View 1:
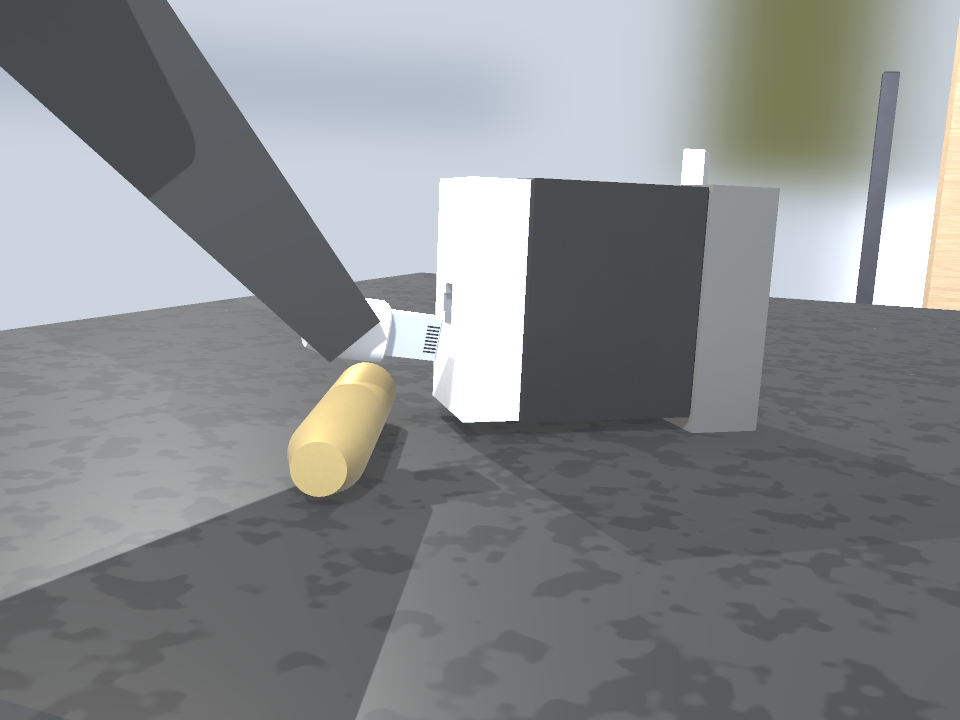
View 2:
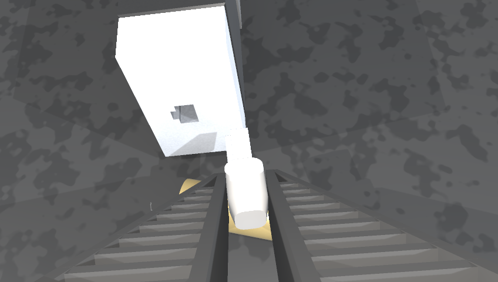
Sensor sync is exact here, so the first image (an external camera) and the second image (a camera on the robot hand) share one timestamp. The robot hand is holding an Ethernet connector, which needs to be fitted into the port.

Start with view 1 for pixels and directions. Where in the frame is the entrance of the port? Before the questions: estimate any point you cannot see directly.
[448, 303]

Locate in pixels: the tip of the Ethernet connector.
[435, 337]

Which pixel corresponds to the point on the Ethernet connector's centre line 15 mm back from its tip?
[383, 331]

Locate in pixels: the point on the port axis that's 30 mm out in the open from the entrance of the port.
[347, 302]

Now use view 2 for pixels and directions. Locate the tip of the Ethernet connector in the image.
[239, 137]

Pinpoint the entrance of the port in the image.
[186, 114]

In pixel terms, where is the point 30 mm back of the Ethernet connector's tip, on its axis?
[248, 205]

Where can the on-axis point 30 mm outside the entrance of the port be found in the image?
[187, 186]

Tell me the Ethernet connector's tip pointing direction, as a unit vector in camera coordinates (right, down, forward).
[-0.12, -0.78, 0.61]

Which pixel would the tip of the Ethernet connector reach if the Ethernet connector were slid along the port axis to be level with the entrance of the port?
[238, 119]

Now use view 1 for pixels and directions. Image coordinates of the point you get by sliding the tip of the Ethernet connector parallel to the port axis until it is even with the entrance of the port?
[464, 337]

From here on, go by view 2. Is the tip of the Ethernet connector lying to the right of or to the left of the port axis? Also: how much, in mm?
right, 20 mm

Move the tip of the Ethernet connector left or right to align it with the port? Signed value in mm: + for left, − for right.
+20

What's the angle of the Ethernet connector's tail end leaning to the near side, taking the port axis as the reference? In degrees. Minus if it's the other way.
+8

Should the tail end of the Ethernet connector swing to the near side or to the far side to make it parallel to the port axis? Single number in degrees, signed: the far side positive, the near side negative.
+8

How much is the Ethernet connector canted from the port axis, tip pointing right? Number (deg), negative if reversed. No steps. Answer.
-3

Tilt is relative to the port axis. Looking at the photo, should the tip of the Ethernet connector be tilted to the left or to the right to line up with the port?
To the right.

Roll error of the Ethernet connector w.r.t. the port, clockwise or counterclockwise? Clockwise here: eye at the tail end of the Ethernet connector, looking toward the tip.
clockwise

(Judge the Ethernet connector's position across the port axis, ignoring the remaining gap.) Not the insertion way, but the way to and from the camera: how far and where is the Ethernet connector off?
5 mm too far from the camera

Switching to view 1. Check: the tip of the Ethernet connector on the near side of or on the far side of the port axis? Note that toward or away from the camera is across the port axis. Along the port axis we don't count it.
near side

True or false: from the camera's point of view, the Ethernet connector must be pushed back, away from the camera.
True
